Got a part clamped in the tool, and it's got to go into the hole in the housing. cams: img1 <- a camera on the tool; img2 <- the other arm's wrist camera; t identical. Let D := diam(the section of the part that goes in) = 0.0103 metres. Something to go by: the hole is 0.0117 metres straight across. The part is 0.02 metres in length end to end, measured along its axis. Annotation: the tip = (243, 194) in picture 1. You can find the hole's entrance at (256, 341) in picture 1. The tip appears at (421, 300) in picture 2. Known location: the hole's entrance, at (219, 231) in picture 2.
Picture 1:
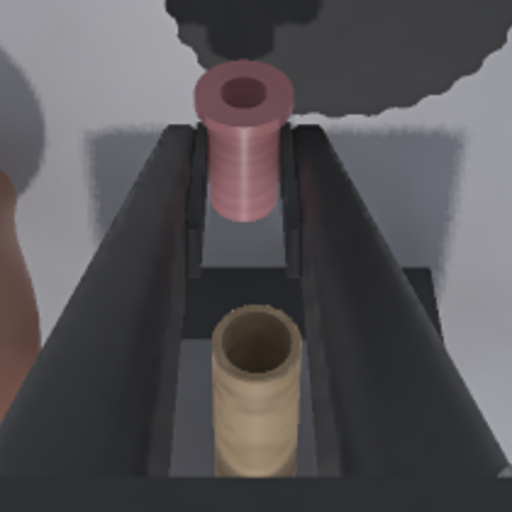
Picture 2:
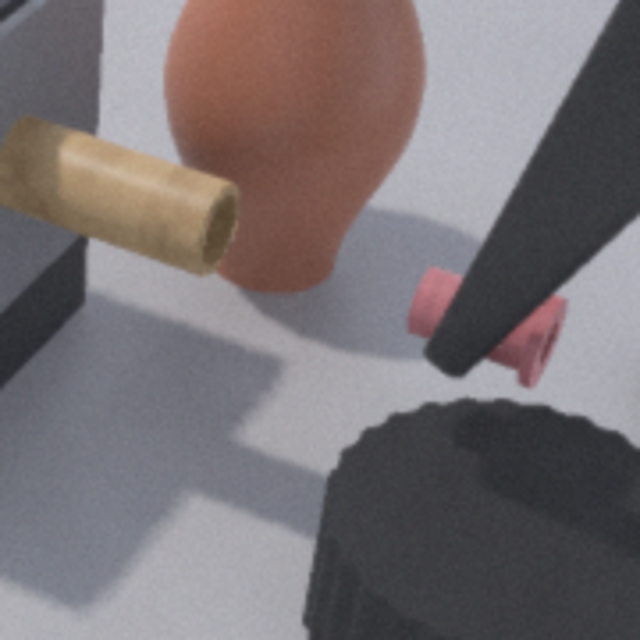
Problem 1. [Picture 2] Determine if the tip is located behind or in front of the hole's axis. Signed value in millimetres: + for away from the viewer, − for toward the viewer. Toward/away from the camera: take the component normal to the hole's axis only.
2.6
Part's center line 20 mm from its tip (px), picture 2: (547, 343)
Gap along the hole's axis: 32.9 mm
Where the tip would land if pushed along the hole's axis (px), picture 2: (225, 232)
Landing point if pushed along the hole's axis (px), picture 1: (243, 333)
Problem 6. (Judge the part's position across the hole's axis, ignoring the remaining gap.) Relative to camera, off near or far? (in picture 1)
Far
